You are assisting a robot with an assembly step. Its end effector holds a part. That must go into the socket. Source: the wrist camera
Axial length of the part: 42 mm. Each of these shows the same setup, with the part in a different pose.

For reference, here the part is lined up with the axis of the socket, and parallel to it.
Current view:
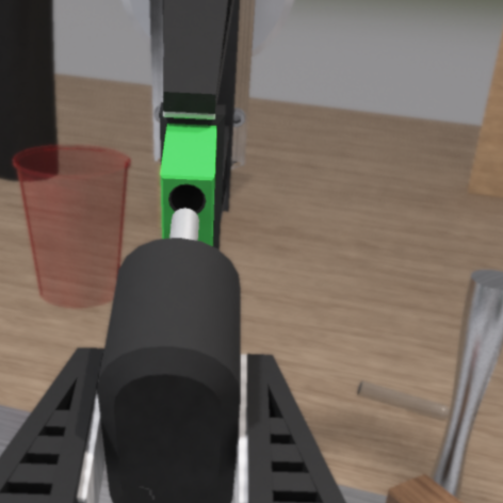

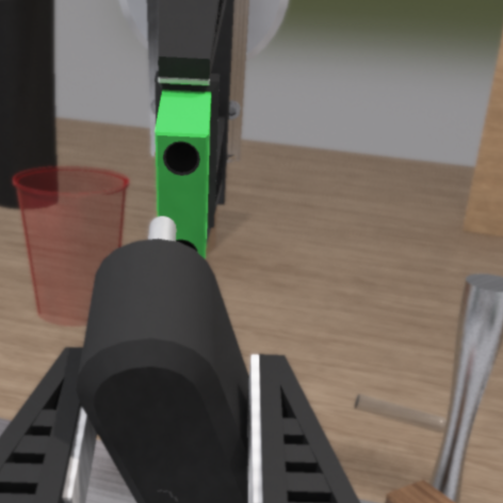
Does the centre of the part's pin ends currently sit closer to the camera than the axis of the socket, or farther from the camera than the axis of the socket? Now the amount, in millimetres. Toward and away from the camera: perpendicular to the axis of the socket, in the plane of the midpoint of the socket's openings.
farther, 6.1 mm

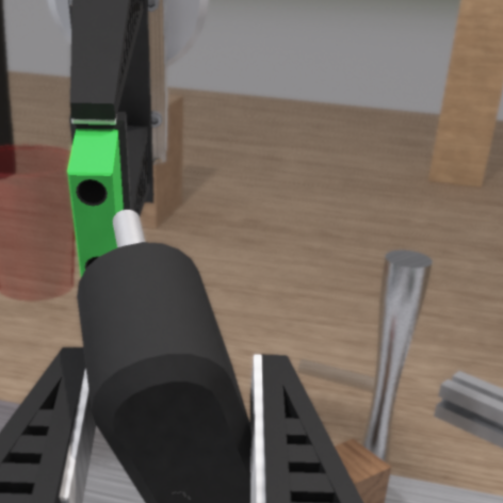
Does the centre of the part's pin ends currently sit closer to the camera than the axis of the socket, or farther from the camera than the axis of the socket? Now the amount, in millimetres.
closer, 16.8 mm

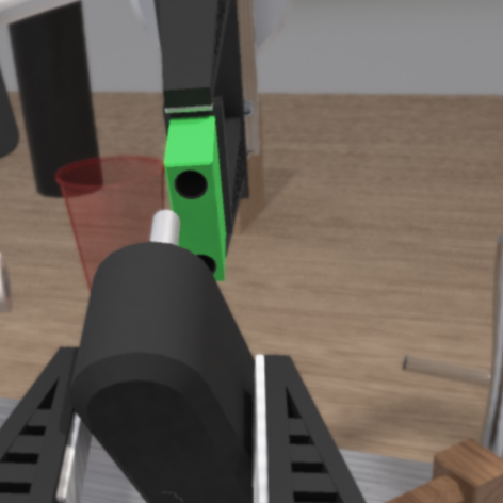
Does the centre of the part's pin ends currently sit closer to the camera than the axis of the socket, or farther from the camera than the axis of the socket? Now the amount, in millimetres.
closer, 6.1 mm
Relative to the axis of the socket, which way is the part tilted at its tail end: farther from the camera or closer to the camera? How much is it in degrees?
farther, 0.8°

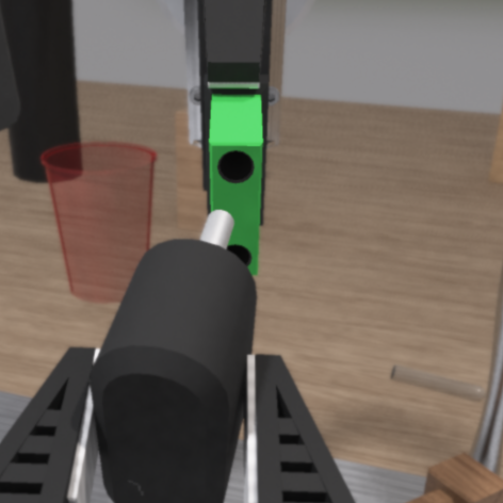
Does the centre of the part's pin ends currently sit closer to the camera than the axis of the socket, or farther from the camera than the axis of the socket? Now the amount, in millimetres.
farther, 2.9 mm
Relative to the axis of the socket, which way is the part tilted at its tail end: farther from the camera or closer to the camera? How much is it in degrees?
farther, 0.5°

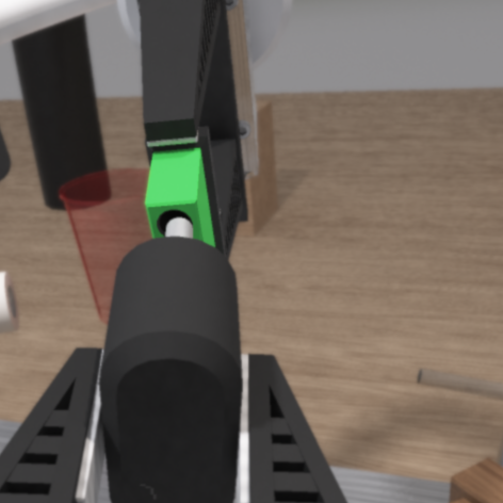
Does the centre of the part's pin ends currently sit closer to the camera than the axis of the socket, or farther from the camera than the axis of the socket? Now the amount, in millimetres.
closer, 3.1 mm
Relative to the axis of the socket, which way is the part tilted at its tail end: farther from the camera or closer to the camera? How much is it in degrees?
closer, 5.0°

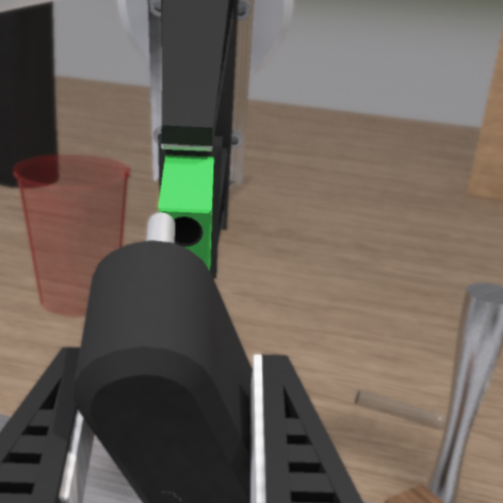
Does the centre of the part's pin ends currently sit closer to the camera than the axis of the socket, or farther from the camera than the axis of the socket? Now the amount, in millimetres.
closer, 5.3 mm
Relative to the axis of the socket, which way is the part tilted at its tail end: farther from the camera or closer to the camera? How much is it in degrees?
closer, 0.9°

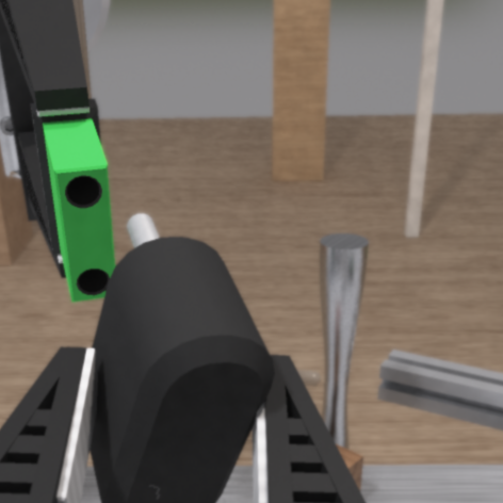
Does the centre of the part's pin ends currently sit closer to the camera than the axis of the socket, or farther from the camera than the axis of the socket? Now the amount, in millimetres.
farther, 1.0 mm
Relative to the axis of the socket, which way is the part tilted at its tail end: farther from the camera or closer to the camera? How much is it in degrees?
closer, 0.2°
